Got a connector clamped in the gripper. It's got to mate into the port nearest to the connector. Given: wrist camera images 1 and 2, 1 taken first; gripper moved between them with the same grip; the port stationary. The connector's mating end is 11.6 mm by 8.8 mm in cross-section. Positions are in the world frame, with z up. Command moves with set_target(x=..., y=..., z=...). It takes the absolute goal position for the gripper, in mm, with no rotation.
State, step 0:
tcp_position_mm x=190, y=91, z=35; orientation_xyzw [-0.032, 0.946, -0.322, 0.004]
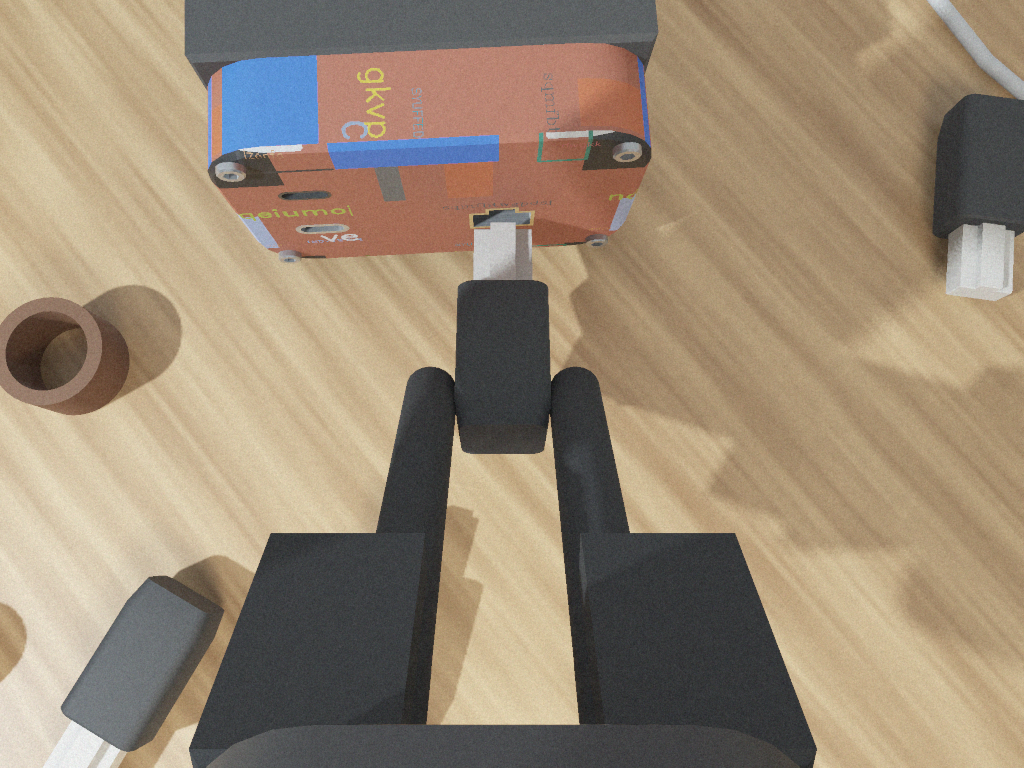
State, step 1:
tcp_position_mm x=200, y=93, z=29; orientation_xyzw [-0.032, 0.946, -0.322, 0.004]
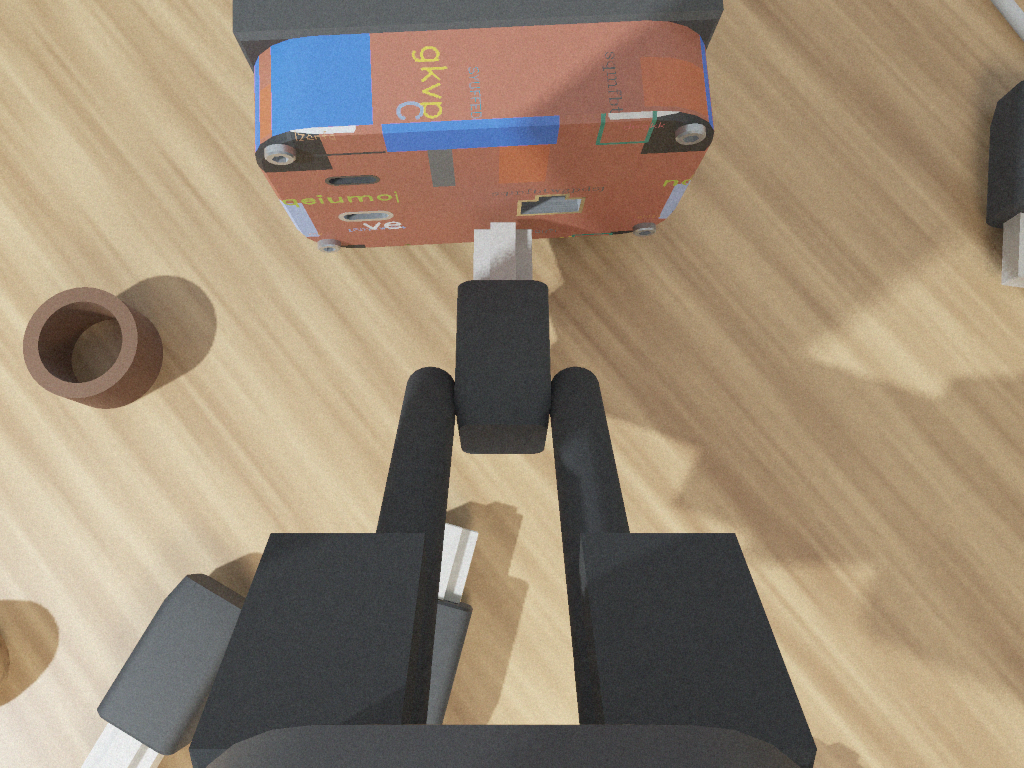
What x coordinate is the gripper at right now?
200

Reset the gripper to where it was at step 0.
set_target(x=190, y=91, z=35)
